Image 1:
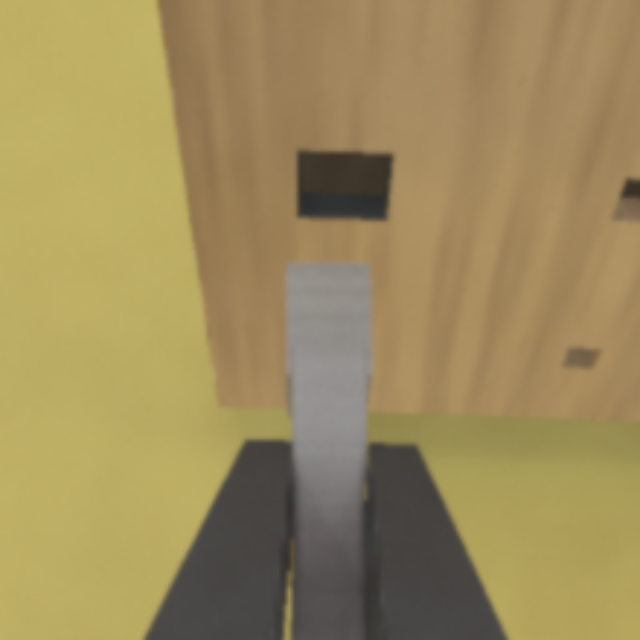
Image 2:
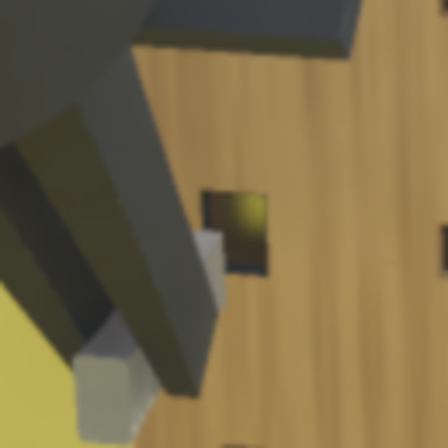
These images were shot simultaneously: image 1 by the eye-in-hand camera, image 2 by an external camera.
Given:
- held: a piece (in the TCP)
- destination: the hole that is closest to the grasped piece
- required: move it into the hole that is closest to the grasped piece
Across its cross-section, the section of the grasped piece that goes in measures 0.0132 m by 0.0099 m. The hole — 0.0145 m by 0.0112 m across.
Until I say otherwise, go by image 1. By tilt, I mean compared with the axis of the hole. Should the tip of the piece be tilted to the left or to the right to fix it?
The tip should be tilted to the right.

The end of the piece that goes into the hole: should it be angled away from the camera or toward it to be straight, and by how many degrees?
Away from the camera, 2.7°

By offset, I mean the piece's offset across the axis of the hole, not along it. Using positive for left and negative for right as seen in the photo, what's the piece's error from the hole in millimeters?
+2 mm

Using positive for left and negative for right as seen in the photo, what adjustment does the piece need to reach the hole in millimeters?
-2 mm

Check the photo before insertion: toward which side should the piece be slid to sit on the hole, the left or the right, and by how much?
The right, 2 mm
